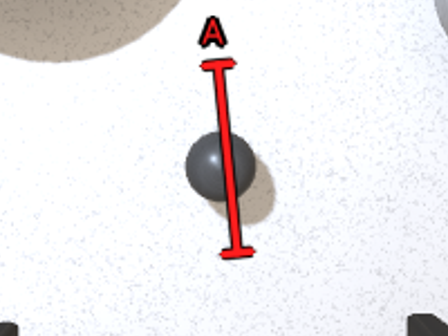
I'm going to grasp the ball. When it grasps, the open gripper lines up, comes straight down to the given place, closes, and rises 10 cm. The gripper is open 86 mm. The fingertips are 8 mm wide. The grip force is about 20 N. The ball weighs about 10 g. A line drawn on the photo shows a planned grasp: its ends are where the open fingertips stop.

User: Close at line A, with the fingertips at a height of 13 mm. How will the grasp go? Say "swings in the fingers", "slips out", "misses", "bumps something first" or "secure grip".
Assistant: secure grip
